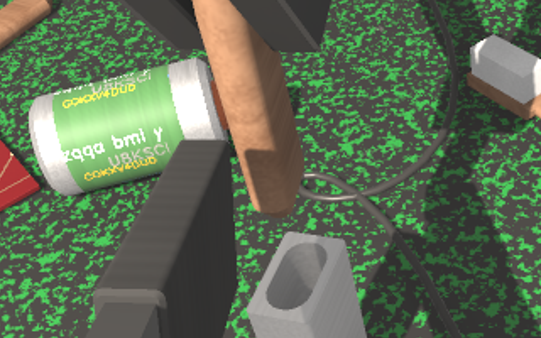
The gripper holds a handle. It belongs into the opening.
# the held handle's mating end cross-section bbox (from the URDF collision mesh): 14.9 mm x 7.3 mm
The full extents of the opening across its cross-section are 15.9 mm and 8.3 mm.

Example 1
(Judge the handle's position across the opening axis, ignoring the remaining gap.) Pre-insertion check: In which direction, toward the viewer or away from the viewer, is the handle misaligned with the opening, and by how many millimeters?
Away from the viewer, 3.3 mm
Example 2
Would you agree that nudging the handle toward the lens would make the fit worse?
No
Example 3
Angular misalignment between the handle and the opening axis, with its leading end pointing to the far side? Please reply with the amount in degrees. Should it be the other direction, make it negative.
-1
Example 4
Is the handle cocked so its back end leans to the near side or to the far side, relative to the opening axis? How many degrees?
1 degree to the far side
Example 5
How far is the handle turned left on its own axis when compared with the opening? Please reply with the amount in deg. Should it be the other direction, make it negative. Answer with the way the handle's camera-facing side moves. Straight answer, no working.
-10
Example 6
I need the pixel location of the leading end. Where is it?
[283, 199]
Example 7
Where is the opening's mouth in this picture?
[297, 274]
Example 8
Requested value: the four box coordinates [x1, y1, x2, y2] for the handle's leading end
[267, 181, 298, 218]
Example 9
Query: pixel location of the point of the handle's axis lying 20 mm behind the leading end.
[257, 103]
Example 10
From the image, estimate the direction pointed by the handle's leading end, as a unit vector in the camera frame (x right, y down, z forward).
[0.14, 0.72, 0.68]
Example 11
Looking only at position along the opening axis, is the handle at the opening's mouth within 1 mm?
no
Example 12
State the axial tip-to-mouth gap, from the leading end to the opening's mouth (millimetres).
15.3
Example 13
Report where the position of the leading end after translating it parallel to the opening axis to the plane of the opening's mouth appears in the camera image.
[300, 260]
